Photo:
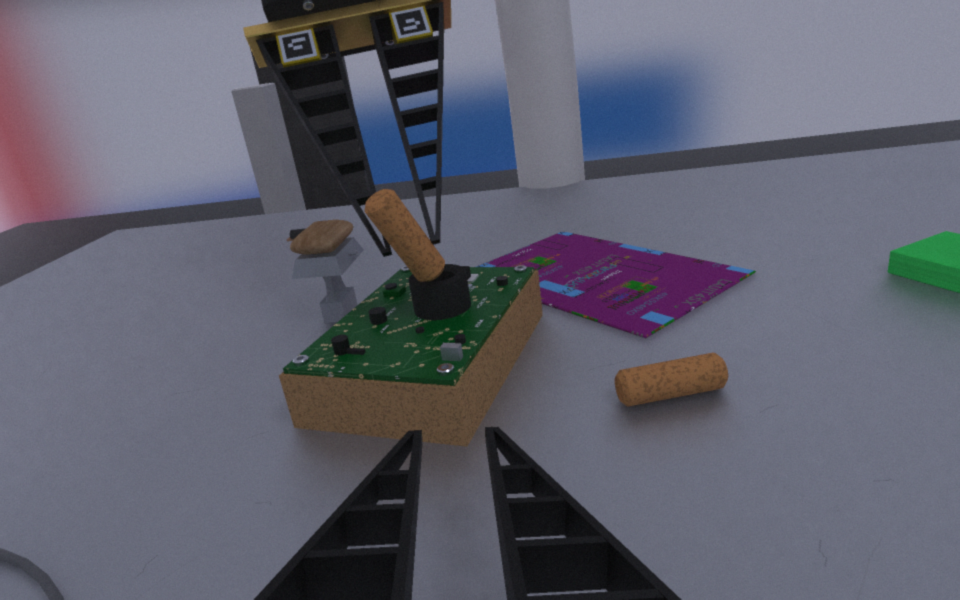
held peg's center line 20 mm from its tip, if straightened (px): [425, 229]
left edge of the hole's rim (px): [420, 277]
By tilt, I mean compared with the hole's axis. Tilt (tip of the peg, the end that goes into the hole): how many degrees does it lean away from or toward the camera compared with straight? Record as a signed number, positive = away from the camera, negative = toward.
10°
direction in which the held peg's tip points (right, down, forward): [0.50, 0.69, 0.53]
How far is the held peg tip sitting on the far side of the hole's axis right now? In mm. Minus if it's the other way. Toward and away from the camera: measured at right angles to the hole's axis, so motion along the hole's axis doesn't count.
-11
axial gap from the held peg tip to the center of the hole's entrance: 5 mm
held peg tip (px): [433, 273]
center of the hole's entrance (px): [437, 274]
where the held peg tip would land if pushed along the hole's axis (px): [435, 283]
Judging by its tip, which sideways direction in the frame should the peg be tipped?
Left
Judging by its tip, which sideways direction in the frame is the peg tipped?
Right
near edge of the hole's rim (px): [438, 280]
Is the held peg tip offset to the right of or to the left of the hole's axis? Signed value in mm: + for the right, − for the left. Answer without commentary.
-2
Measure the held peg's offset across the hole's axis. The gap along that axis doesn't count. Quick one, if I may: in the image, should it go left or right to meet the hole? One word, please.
right
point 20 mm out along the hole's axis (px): [429, 232]
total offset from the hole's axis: 11 mm
